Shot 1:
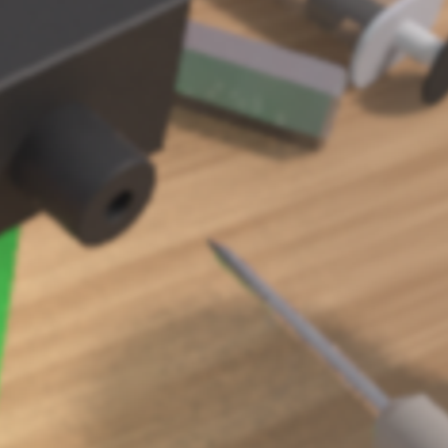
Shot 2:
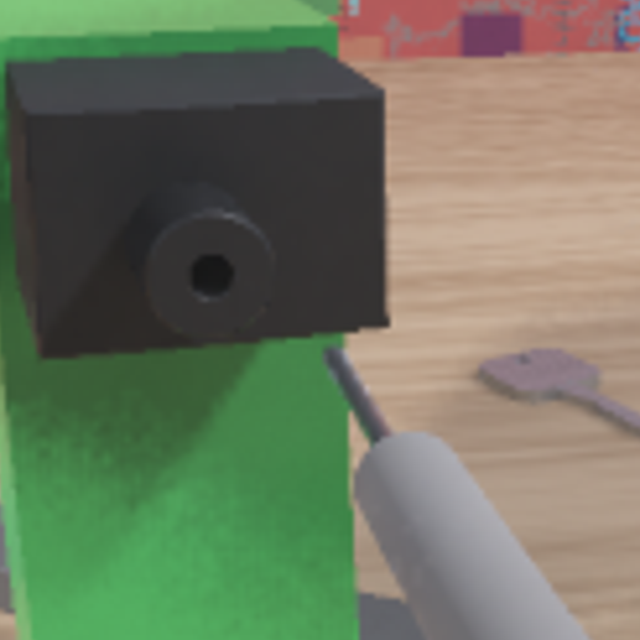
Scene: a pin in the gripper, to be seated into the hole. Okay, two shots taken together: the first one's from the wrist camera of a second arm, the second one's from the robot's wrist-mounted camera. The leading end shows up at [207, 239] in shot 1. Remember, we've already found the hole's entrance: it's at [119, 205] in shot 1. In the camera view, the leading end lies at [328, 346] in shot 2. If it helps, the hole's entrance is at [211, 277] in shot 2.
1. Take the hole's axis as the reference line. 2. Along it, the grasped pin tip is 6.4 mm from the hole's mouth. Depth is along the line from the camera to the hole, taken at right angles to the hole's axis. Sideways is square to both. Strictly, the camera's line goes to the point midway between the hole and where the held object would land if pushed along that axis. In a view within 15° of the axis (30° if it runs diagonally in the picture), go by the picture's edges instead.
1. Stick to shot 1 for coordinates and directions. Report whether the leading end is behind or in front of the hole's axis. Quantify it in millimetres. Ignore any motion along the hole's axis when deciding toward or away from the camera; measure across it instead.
behind, 10.5 mm
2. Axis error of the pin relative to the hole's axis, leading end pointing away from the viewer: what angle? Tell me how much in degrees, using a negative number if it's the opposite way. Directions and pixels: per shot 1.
5.9
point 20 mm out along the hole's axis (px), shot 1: [239, 310]
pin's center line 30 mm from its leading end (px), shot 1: [374, 399]
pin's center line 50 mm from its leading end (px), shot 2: [460, 568]
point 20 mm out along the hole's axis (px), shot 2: [259, 348]
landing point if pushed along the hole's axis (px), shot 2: [310, 324]
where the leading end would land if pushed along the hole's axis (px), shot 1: [170, 207]
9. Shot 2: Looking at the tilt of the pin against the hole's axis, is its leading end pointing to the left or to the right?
right
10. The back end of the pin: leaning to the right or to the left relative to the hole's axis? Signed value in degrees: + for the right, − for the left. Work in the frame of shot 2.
-5.8
